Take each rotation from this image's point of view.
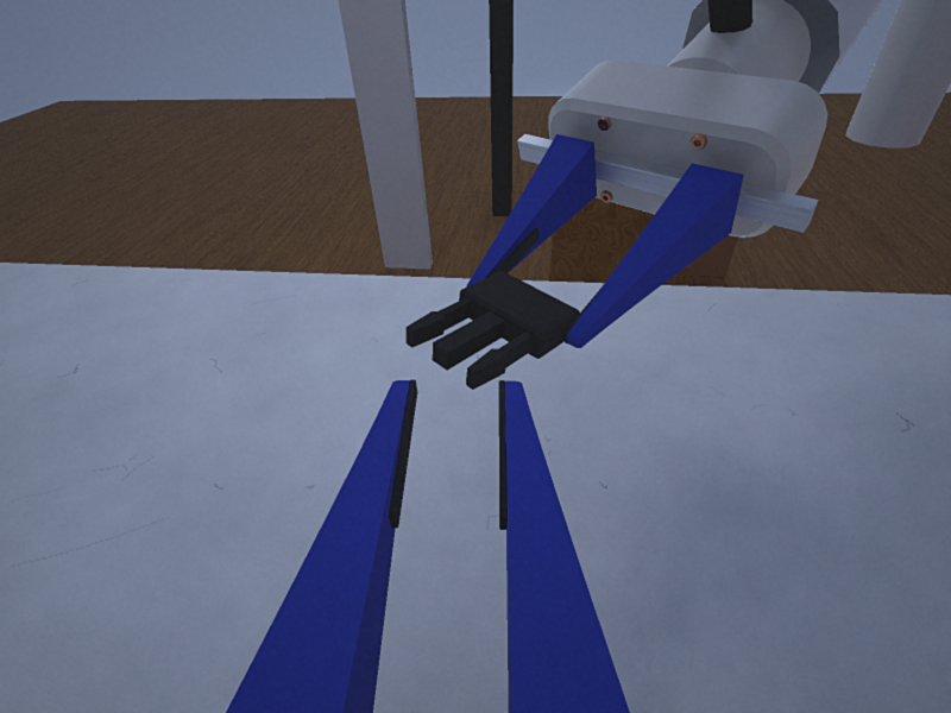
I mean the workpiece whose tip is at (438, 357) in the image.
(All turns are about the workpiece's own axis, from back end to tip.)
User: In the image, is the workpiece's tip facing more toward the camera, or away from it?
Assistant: Toward

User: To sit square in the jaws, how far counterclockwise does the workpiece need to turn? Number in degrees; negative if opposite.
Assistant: 4.0
